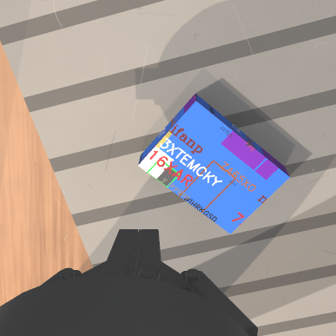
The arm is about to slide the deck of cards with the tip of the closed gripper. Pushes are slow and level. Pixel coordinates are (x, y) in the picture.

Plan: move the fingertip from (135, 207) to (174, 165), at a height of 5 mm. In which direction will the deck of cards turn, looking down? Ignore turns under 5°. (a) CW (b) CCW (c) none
a
